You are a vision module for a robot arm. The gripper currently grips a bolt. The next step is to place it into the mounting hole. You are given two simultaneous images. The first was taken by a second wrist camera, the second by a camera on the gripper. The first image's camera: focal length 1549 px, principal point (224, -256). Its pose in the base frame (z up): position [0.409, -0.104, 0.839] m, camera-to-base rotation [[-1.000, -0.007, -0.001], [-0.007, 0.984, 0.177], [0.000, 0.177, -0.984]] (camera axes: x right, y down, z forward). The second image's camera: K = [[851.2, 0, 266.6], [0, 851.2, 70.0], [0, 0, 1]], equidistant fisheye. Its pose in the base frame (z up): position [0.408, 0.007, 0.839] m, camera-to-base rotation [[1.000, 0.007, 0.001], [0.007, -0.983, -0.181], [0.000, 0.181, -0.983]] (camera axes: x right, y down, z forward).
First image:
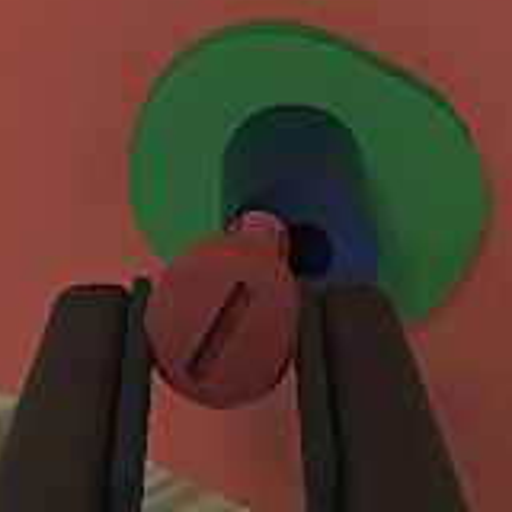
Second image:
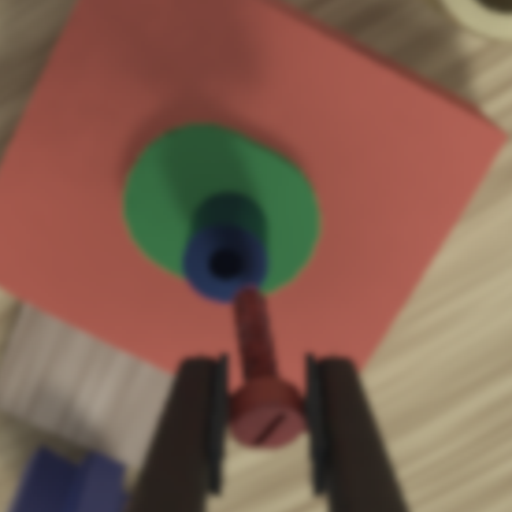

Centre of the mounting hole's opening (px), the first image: (300, 253)
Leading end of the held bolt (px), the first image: (257, 243)
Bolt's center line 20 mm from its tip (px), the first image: (227, 312)
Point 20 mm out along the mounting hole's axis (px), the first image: (314, 404)
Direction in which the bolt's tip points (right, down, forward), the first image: [0.12, 0.10, 0.99]
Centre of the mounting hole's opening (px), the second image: (225, 264)
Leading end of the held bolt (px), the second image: (248, 299)
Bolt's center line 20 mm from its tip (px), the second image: (265, 404)
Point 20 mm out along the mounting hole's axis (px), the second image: (217, 328)
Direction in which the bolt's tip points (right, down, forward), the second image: [-0.12, -0.44, 0.89]
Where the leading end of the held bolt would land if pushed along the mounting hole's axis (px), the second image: (249, 286)
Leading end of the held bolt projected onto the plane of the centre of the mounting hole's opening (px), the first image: (256, 214)
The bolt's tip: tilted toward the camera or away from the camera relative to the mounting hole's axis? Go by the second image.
Toward
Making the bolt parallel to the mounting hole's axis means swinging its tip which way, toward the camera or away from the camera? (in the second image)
Away
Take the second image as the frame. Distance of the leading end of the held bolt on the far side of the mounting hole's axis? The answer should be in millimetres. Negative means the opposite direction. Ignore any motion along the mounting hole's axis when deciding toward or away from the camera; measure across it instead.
3.1
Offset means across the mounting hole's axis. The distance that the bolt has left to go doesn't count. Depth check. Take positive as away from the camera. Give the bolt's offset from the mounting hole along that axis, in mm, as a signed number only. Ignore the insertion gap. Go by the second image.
+3.1
